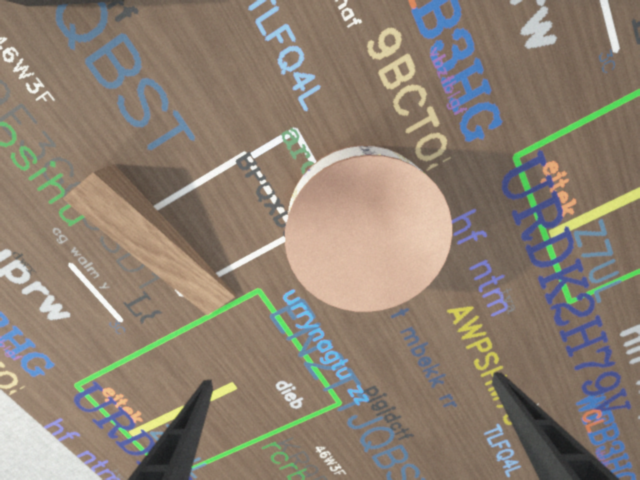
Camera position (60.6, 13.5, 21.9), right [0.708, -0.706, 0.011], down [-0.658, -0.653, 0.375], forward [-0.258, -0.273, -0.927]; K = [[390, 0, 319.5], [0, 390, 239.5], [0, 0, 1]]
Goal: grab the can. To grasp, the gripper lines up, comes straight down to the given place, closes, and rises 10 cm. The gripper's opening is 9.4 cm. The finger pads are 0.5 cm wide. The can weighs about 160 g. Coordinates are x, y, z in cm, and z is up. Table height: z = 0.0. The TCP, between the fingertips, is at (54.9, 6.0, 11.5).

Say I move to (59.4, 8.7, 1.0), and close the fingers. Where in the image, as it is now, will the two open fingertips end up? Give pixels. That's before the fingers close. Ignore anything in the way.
(275, 169) and (450, 164)

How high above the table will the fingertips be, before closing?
1.0 cm

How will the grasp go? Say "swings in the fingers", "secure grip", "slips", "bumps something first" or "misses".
slips

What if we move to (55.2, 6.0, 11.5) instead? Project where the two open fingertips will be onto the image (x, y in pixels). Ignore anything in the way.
(219, 377) and (500, 370)

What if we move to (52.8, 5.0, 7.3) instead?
(225, 356) and (431, 351)

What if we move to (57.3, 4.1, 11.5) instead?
(304, 376) and (586, 369)

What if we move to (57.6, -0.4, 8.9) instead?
(387, 387) and (608, 381)

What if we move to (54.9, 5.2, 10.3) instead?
(237, 373) and (491, 367)

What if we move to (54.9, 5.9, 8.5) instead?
(232, 333) and (462, 327)
